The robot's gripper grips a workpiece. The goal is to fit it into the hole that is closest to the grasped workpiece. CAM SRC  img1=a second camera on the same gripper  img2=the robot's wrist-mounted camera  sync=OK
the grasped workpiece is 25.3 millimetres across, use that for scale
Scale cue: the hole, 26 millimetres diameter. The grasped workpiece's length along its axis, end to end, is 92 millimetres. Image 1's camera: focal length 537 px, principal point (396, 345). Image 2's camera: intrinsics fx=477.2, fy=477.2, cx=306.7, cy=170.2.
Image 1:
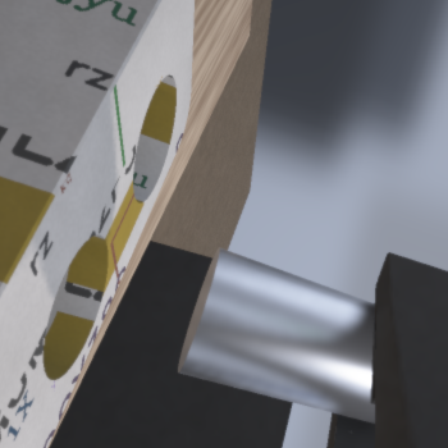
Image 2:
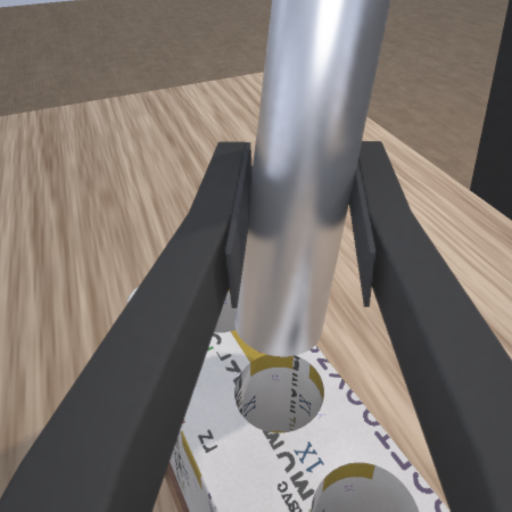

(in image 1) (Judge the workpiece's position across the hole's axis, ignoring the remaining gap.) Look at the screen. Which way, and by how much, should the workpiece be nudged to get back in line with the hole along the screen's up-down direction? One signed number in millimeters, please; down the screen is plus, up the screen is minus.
+5.6 mm
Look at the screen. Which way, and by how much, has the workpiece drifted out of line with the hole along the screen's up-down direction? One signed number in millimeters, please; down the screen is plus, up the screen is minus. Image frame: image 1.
-5.6 mm
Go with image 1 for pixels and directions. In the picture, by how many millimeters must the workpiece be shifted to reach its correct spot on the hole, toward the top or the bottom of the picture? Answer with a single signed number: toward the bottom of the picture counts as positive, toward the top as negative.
+5.6 mm
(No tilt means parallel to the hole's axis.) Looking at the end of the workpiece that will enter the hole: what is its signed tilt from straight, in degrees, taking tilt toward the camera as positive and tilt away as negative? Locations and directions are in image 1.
9°
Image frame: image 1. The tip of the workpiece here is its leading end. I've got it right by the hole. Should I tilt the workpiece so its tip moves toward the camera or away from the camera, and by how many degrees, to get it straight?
Tip away from the camera, 9°
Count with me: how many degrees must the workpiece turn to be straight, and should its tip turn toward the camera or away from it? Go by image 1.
9 degrees, away from the camera.
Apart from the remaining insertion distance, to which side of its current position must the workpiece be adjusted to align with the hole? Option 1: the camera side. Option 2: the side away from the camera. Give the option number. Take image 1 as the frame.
1
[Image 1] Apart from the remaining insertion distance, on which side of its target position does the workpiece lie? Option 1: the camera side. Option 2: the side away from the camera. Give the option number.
2
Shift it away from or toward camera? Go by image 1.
Toward
